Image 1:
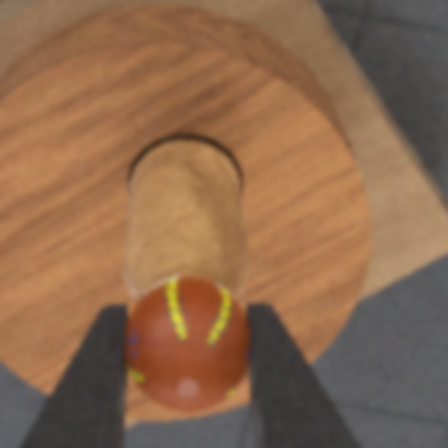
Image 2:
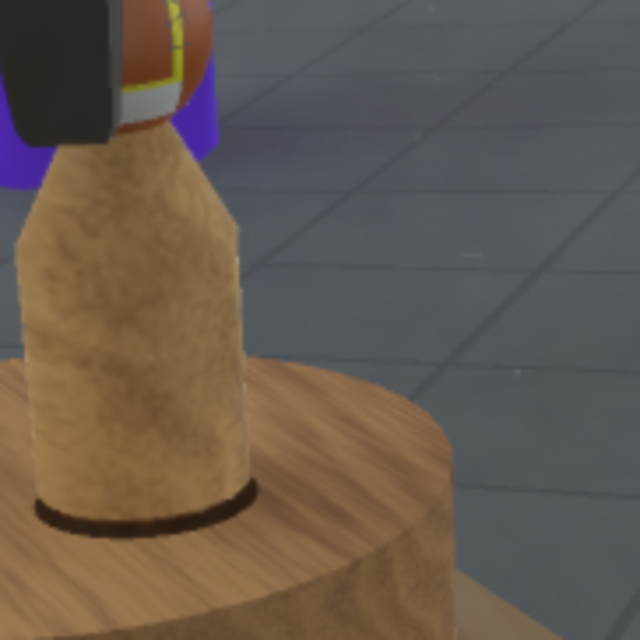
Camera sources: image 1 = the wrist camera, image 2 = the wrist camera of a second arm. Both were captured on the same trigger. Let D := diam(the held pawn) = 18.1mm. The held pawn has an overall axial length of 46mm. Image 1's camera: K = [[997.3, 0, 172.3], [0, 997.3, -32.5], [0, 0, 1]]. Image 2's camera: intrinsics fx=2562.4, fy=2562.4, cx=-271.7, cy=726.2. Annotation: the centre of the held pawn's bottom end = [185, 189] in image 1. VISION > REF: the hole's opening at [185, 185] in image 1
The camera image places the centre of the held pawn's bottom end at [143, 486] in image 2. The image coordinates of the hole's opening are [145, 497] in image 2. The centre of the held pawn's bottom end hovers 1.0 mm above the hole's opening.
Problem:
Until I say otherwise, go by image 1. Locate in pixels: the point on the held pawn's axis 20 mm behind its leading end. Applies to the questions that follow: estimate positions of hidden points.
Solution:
[186, 259]
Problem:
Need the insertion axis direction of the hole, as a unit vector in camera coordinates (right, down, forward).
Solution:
[0.00, -0.30, 0.95]
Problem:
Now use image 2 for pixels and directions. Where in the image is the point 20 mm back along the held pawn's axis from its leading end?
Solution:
[126, 259]
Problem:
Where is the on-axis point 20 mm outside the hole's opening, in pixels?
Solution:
[129, 271]
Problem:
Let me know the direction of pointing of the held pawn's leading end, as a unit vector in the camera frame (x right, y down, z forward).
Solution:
[0.14, 0.90, 0.42]
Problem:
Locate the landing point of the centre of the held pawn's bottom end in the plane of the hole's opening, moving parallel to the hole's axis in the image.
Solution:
[144, 497]
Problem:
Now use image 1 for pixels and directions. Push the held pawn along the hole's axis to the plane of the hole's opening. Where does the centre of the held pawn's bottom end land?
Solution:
[185, 186]
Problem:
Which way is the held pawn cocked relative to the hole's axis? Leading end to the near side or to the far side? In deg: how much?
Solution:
0 deg
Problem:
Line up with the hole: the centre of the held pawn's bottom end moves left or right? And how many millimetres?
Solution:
0.1 mm right
